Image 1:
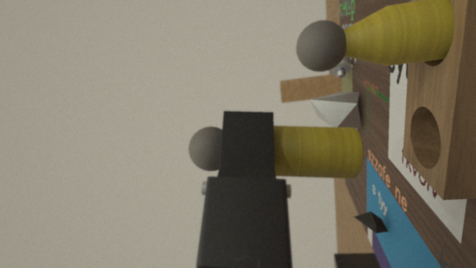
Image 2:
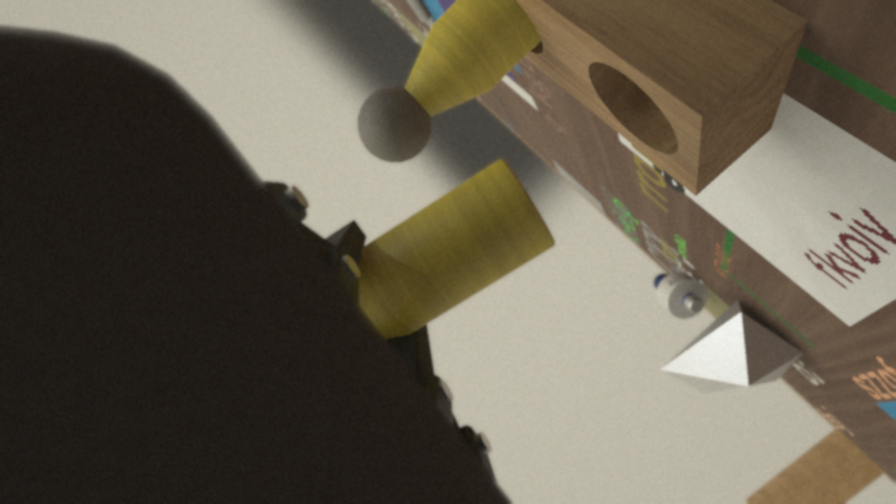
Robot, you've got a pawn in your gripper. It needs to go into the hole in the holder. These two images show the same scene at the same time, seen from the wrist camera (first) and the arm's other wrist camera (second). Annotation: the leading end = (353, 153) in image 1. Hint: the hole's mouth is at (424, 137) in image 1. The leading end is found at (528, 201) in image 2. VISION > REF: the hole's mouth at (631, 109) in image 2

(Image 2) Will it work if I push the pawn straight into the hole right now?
No. Swing the pawn's rear end 11 deg down in the image, pivoting on its leading end. Shift the pawn 6.0 mm away from the camera. Then push it straight in.
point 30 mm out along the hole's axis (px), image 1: (353, 143)
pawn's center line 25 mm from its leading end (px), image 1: (297, 151)
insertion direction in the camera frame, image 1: [0.98, -0.10, -0.18]
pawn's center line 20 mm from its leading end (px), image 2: (453, 248)
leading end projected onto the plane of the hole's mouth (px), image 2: (635, 101)
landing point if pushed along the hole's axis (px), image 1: (430, 146)
